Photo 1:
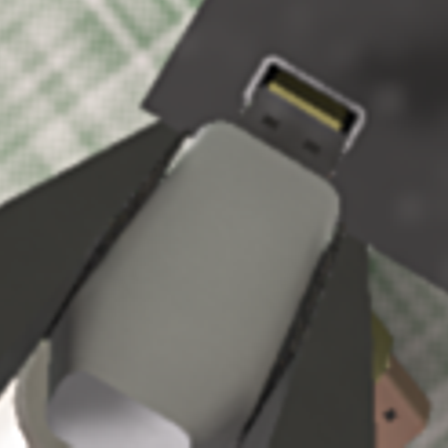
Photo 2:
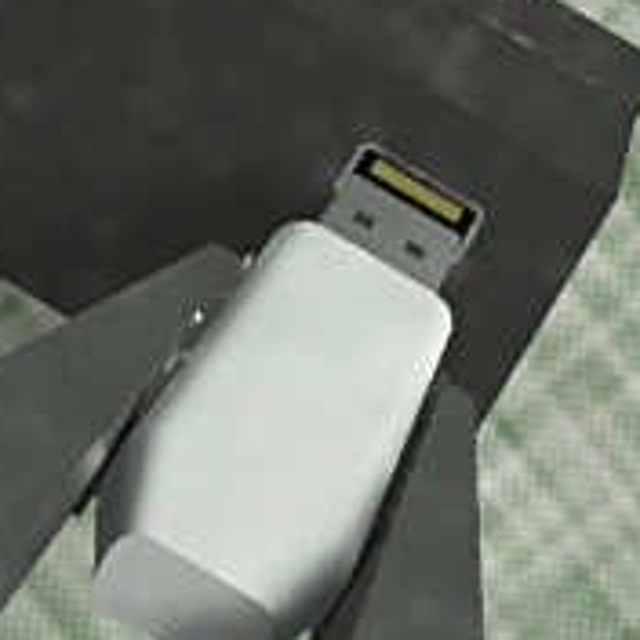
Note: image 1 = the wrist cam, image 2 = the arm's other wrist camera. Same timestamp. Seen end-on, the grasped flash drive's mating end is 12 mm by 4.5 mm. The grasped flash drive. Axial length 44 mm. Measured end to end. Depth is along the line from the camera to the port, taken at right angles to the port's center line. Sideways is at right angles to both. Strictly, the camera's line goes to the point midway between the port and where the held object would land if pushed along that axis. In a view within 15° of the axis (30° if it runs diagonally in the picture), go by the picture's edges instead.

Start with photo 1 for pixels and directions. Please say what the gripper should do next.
It's lined up and straight, so guide it straight in.
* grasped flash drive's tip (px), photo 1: (296, 126)
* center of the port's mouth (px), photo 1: (305, 105)
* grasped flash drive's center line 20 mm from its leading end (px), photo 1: (234, 231)
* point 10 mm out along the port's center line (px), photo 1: (279, 150)
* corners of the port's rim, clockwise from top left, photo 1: (271, 59), (362, 114), (339, 152), (248, 97)
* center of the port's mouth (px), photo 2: (409, 202)
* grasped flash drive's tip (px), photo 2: (395, 223)
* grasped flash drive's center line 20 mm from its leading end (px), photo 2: (322, 355)
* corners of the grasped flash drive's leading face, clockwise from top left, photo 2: (352, 170), (462, 236), (438, 277), (327, 211)
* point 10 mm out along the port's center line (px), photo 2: (378, 257)
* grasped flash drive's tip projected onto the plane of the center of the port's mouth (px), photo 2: (408, 200)
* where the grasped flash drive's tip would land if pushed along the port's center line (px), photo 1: (306, 107)
